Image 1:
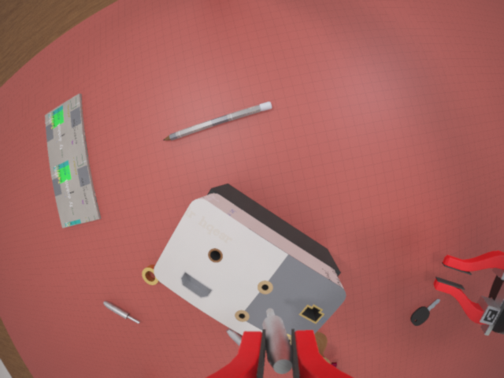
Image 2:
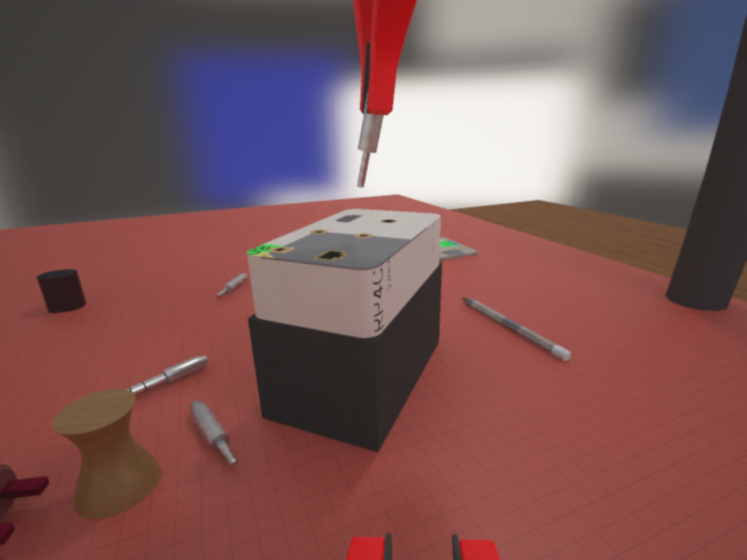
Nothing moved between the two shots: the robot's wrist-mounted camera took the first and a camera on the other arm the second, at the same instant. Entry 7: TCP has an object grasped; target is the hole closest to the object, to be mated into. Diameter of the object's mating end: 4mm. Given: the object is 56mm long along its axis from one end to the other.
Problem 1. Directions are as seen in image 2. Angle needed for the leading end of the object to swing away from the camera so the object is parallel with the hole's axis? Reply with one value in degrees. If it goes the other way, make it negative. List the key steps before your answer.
If it were straight, the object would be seen about 82° from end-on
It's seen about 77° from end-on
Its back end leans 82 - 77 = 5° towards the camera, so its leading end points away from the camera
Final answer: -5
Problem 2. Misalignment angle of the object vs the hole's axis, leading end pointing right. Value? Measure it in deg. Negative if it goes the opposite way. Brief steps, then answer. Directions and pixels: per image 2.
Leading end at [360, 187]
30 mm back along its center line: [371, 125]
If it were straight, that would be at [358, 123]
The difference has a component of 13.7 px right
At about 2.11 px/mm, that's 13.7 / 2.11 = 6.5 mm
Its back end leans asin(6.5 / 30) = 13° that way, so its leading end points left
Final answer: -13
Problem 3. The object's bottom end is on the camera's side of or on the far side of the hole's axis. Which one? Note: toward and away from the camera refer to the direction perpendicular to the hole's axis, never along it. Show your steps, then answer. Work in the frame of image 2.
Image 2: leading end at [360, 187], hole at [363, 235]
Image 1: leading end at [269, 311], hole at [265, 287]
Let g be the gap along the axis, d the offset away from image 2's camera, and s the offset to the right in image 2
s ≈ -0.9 mm
In image 2 it looks 24.2 mm out along the axis: 0.97 g + 0.25 d = 24.2
In image 1 it looks 4.4 mm across the axis (right is positive): -1.0 d + 0.03 s = 4.4
Solving: g = 26.1 mm, d = -4.4 mm
Final answer: camera's side
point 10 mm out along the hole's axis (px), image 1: [264, 294]
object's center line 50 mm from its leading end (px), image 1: [280, 357]
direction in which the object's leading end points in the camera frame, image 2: [-0.20, 0.89, 0.42]
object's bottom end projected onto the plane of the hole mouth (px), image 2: [362, 237]
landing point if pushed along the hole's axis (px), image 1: [271, 289]
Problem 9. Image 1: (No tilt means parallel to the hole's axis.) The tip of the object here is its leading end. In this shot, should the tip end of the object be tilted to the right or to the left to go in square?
It should be tilted to the right.
